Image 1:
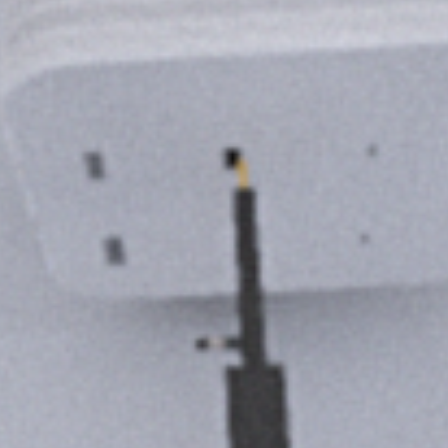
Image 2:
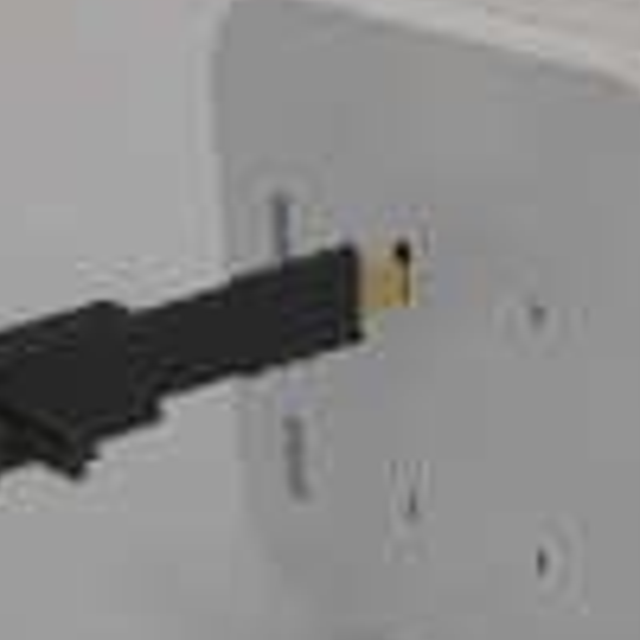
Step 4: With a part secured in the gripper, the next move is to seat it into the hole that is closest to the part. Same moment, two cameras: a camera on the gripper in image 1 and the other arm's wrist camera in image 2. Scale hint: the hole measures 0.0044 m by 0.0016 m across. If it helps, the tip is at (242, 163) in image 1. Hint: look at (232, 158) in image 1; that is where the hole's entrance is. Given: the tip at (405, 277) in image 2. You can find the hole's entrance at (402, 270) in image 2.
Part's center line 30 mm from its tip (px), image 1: (256, 406)
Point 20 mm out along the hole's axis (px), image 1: (240, 314)
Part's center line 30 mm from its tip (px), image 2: (102, 370)
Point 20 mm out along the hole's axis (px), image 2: (206, 329)
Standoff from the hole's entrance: 1 mm
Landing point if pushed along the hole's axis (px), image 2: (410, 275)
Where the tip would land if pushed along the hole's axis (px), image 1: (241, 159)

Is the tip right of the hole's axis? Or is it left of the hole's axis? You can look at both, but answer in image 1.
Right

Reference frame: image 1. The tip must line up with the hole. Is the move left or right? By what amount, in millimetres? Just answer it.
Left, 1 mm

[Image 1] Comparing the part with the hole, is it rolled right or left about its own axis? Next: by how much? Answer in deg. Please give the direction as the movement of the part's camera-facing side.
Can't tell exactly from this view: somewhere between 18° left and 14° right. A closer look or another angle would help.

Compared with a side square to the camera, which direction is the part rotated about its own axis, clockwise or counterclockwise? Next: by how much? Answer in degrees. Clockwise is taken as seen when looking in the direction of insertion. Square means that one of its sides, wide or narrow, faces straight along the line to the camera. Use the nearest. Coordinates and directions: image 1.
Can't tell exactly from this view: probably between 45° clockwise and 12° counterclockwise. I'd look again from closer, or from another side.
